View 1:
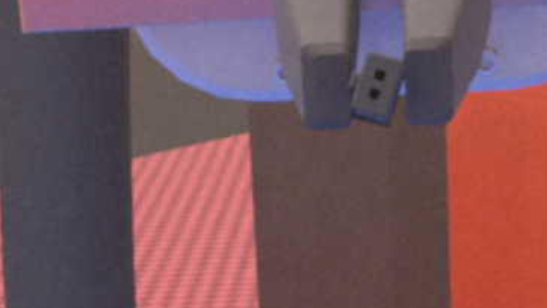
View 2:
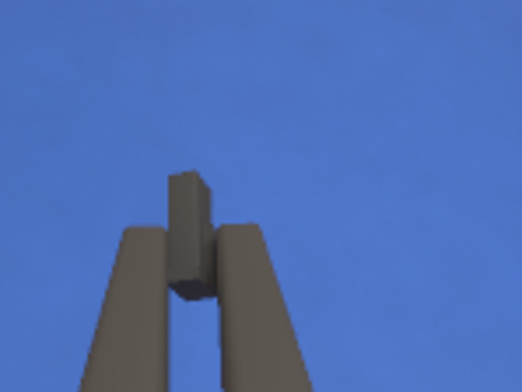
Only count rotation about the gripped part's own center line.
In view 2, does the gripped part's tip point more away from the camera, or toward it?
away
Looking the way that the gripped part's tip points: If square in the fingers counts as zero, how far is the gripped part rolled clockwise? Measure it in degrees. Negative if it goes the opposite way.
-19
